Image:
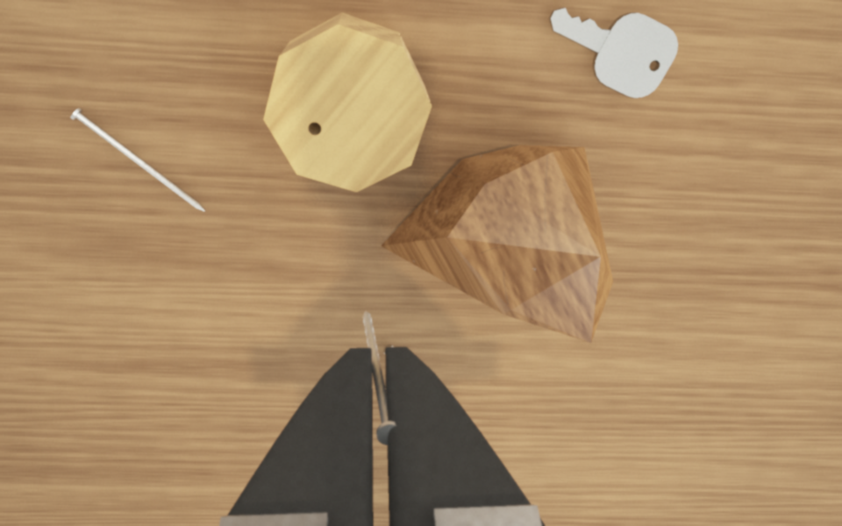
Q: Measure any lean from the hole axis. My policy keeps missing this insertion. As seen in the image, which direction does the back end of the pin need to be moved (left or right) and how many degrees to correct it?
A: Left, 4 degrees
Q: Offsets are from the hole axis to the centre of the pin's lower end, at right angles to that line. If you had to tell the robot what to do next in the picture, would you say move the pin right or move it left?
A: I'd say move it left.
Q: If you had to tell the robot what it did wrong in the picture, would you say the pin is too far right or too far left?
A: I'd say it's too far right.
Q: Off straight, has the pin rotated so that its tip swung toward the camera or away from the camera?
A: Away from the camera
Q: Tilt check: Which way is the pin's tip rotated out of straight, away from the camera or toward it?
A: The tip is rotated 6° away from the camera.
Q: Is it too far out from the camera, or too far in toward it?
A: Too far out from the camera, 30.6 mm.
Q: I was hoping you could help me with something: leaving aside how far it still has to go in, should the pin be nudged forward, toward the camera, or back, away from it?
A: forward
